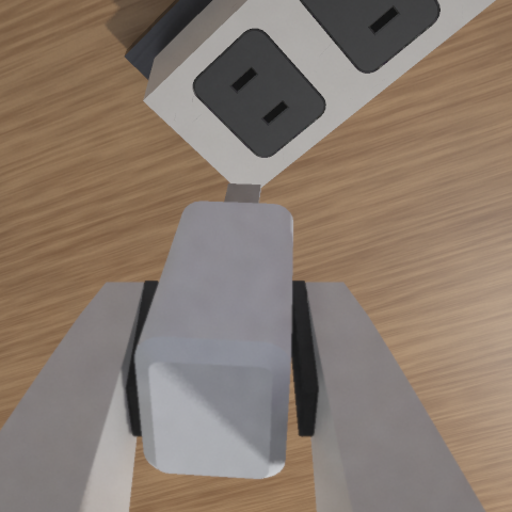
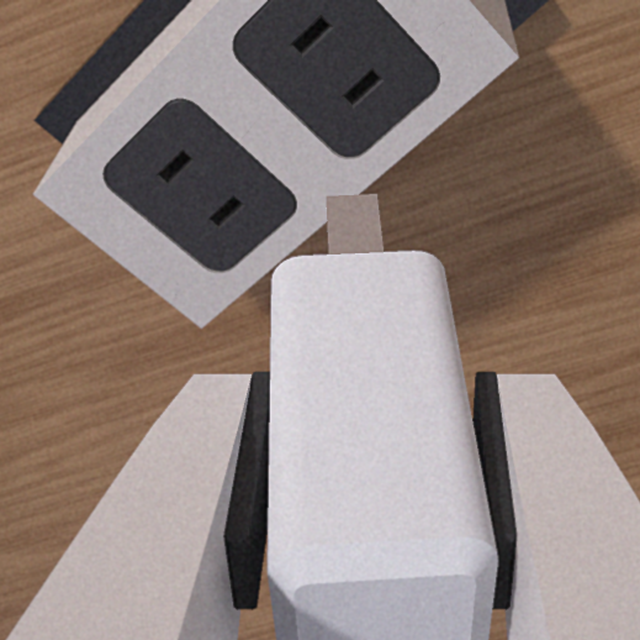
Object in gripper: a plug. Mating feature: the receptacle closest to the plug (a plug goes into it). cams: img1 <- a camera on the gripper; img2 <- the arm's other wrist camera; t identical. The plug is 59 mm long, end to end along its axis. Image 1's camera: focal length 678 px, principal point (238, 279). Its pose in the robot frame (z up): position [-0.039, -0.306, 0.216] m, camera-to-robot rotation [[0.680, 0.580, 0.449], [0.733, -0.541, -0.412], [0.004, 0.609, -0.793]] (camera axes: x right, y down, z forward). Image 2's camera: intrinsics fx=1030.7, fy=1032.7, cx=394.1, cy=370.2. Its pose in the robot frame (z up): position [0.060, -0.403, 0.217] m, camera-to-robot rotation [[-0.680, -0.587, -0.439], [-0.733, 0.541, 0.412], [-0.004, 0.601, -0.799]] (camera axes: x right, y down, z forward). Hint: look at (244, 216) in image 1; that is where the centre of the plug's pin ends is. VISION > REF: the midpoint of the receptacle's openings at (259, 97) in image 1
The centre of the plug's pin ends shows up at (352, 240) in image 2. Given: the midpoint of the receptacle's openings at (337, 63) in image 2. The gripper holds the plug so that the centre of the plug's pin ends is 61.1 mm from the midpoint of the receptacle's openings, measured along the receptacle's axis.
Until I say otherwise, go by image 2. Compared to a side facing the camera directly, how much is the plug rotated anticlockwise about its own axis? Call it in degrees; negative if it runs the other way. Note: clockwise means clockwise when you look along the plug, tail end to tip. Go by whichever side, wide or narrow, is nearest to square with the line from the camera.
-2
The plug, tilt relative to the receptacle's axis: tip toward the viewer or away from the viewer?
toward
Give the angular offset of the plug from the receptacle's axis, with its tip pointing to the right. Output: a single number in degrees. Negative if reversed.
-5
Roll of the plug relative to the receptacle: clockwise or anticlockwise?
clockwise
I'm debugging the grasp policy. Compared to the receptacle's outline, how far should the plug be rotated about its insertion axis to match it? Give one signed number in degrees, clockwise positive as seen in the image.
-43°
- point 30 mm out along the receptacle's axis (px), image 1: (263, 147)
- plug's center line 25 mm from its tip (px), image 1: (233, 281)
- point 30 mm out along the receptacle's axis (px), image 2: (327, 135)
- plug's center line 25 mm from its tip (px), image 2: (363, 374)
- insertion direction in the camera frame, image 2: [0.00, -0.60, 0.80]
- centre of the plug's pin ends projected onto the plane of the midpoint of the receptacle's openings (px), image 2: (365, 65)
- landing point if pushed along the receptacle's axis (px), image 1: (241, 95)
